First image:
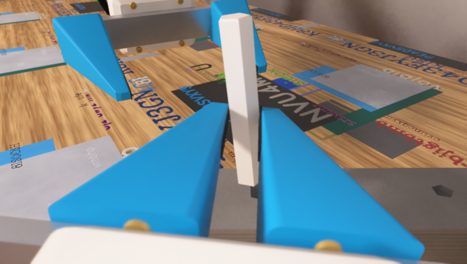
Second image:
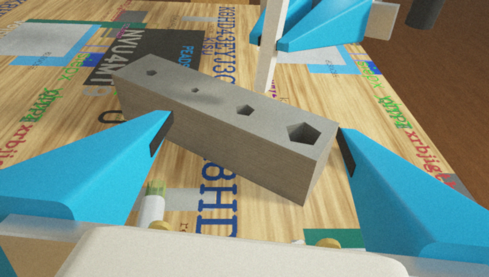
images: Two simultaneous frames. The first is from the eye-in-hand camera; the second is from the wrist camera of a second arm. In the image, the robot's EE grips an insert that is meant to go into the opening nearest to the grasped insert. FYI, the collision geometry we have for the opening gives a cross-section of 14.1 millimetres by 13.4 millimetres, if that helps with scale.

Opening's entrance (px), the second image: [244, 110]
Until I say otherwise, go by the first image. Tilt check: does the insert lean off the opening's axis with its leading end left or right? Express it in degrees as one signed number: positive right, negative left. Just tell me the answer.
5.3
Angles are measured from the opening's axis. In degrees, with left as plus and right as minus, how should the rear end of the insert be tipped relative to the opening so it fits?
-5.3°
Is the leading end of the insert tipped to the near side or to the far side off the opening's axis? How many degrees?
Near side, 0.5 degrees
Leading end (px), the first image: [250, 179]
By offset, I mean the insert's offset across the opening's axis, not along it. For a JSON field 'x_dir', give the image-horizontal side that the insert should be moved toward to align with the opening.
right
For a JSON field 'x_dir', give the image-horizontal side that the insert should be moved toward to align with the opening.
right
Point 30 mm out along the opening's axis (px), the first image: [264, 141]
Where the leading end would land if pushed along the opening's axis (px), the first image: [249, 204]
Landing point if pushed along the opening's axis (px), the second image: [259, 106]
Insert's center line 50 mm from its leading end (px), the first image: [239, 75]
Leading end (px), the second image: [261, 88]
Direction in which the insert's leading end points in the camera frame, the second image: [-0.12, 0.69, 0.72]
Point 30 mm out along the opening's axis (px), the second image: [246, 72]
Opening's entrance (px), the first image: [262, 191]
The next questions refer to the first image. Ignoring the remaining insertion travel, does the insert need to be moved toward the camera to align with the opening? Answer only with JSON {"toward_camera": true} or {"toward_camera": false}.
{"toward_camera": false}
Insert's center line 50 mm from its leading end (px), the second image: [274, 16]
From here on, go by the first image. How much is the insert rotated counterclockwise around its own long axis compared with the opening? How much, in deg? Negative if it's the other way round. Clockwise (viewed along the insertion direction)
-3.7
